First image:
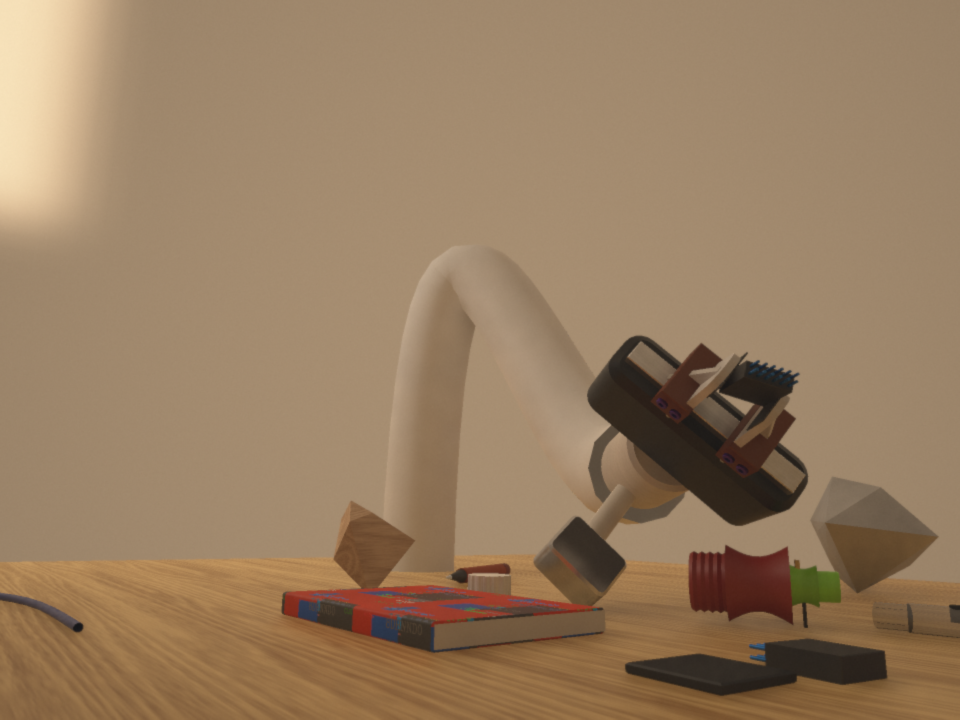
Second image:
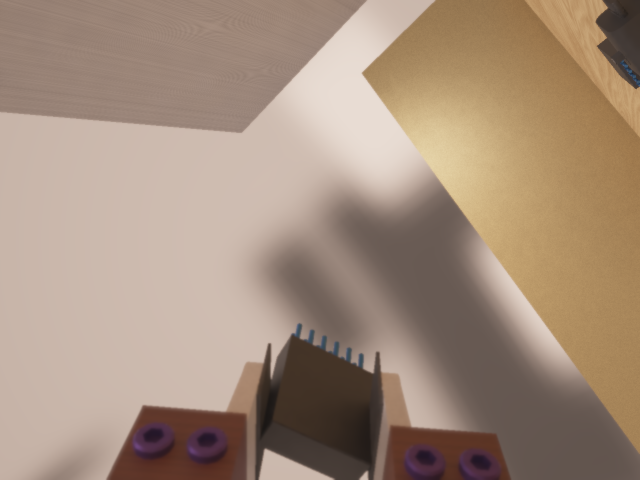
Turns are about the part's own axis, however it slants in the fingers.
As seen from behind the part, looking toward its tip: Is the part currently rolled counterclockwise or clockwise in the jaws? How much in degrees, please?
25° clockwise
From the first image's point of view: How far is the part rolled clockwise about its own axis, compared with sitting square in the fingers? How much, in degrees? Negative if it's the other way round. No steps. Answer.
-25
